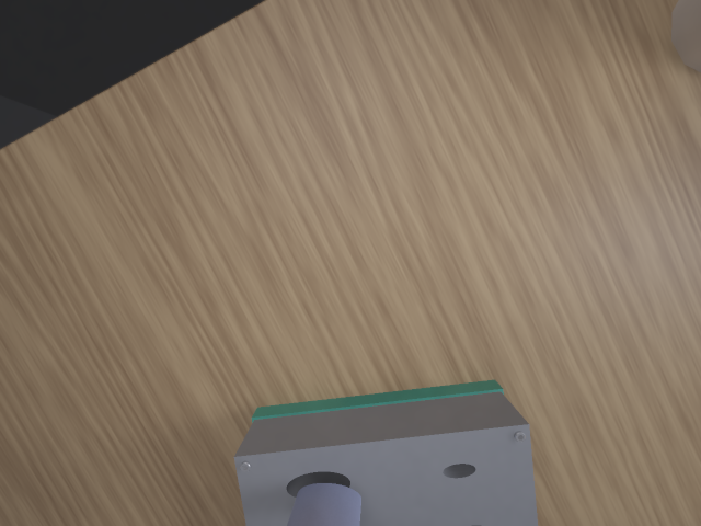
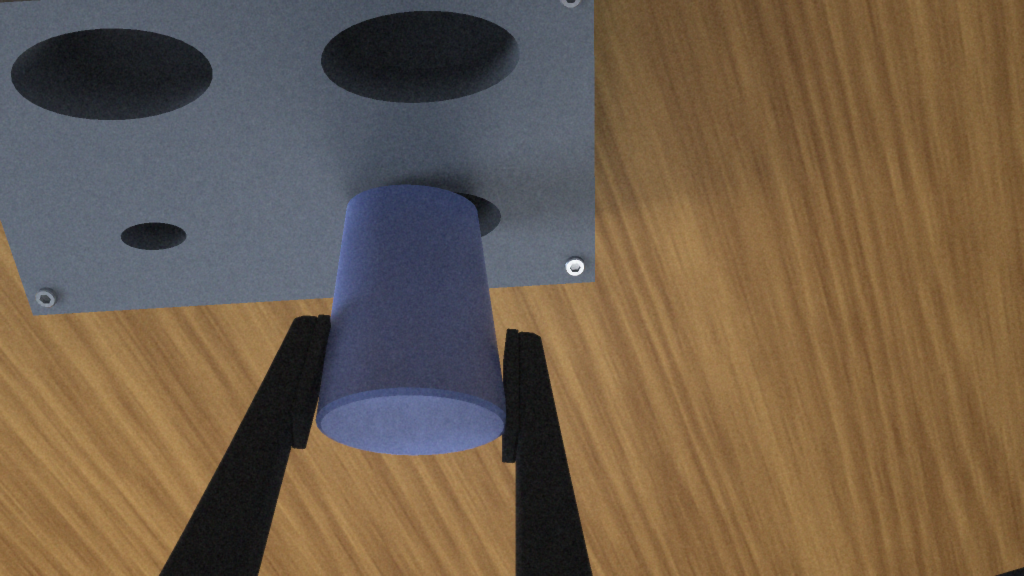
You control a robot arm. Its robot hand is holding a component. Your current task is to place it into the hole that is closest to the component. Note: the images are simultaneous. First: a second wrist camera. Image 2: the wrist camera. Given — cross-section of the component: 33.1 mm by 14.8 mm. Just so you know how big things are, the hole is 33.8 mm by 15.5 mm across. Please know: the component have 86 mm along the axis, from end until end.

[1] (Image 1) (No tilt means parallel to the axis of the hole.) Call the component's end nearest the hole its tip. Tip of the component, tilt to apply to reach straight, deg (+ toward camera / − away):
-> 2°
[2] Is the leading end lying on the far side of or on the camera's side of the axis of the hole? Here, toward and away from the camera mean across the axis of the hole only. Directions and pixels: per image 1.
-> Far side
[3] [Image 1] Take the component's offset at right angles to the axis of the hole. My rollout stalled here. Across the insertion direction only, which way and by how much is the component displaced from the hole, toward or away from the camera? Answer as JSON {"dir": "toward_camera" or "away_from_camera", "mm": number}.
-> {"dir": "away_from_camera", "mm": 2.5}
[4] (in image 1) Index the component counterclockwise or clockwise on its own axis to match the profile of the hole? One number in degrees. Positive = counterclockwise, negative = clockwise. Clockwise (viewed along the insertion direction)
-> 8
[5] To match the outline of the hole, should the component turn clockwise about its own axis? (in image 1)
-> No
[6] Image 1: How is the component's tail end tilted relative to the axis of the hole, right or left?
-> Left
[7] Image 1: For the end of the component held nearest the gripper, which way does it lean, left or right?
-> left
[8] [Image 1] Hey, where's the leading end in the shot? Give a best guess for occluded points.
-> (329, 495)
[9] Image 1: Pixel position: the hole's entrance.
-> (318, 485)
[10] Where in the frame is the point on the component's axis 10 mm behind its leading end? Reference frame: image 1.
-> (326, 510)
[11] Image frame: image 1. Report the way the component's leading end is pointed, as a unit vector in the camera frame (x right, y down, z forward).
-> [0.09, -0.06, 0.99]
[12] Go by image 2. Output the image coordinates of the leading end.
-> (412, 210)
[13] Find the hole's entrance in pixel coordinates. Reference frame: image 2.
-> (436, 219)
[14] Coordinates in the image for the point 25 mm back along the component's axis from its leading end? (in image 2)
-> (412, 256)
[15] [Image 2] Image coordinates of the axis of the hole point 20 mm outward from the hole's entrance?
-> (432, 252)
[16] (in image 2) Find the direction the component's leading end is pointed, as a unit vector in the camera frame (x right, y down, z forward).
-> [-0.10, -0.50, 0.86]
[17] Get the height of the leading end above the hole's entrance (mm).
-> 2.5
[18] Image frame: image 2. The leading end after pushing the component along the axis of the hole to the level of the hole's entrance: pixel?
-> (413, 206)
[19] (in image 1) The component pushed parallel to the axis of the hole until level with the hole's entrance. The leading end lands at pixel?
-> (329, 492)
